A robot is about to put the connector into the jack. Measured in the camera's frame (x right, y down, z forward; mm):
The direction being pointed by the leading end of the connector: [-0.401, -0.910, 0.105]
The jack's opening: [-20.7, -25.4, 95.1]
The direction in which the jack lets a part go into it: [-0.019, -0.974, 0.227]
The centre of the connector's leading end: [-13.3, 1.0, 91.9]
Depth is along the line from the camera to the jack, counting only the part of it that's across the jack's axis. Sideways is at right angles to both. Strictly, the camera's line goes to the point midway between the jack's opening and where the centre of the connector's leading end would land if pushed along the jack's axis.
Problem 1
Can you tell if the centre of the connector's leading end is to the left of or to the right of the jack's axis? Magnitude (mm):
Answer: 7.3 mm right

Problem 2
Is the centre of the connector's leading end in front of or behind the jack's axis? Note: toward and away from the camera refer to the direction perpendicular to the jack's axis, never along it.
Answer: Behind

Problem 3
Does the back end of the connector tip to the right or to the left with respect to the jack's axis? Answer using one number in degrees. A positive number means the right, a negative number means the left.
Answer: 23.3

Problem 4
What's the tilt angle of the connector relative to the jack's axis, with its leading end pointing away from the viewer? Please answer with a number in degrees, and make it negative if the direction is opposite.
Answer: -2.0
